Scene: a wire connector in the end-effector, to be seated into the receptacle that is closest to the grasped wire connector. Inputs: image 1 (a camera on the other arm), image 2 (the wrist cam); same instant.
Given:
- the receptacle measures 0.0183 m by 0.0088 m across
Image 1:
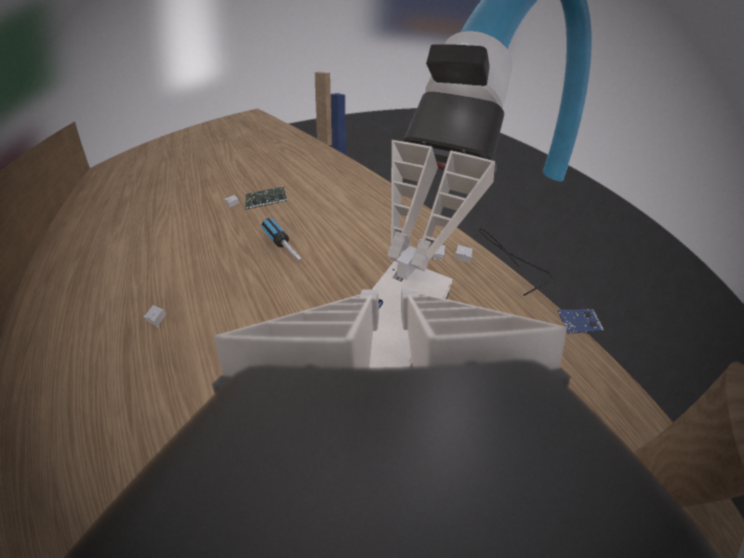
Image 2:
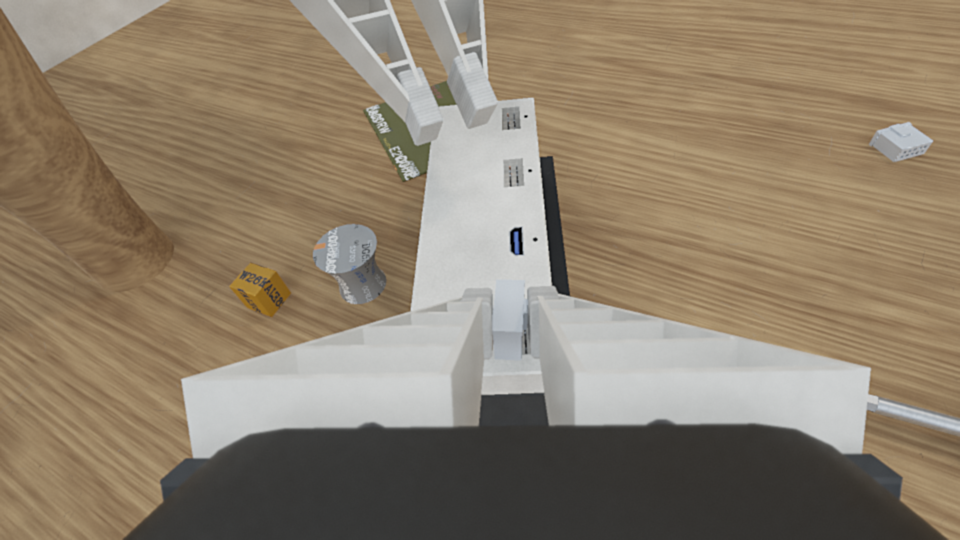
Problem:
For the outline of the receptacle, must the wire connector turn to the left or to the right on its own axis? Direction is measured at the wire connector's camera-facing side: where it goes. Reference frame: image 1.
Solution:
Right
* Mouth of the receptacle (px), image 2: (520, 330)
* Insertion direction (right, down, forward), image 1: [-0.03, 0.71, 0.70]

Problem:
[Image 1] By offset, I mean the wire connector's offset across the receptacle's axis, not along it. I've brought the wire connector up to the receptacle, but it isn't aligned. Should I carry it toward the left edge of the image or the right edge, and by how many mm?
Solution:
The left edge, 4 mm

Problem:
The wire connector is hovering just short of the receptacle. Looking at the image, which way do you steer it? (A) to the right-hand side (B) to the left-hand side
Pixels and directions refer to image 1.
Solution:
B

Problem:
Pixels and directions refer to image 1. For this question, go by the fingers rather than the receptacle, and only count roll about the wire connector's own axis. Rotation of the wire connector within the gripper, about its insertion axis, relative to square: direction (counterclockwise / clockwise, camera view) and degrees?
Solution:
clockwise, 5°

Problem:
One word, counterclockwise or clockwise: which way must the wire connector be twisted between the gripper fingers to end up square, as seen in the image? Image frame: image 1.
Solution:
counterclockwise

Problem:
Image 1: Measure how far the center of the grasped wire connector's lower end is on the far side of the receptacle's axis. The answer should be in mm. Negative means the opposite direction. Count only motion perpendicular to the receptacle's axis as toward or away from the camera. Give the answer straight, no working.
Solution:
2

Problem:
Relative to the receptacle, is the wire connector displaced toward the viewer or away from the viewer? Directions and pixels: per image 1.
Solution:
Away from the viewer
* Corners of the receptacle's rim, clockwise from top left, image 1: (401, 264), (411, 268), (401, 282), (391, 277)

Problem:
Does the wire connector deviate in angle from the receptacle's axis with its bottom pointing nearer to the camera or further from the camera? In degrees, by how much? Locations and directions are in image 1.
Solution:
1° further
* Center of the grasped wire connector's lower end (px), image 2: (509, 336)
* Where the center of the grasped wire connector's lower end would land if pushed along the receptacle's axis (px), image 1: (407, 272)
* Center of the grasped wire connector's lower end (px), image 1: (407, 271)

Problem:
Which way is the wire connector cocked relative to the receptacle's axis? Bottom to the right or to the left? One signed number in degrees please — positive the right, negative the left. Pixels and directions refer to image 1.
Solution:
4

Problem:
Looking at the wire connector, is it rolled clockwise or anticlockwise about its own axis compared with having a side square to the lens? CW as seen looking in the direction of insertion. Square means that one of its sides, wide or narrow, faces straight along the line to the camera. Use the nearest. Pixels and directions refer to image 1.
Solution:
Clockwise
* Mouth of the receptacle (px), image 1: (401, 273)
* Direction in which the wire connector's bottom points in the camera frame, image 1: [0.04, 0.70, 0.71]
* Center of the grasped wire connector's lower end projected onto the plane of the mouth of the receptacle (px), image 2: (510, 338)

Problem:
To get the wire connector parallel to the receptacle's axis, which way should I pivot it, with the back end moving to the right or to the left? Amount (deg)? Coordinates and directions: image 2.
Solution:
3° left
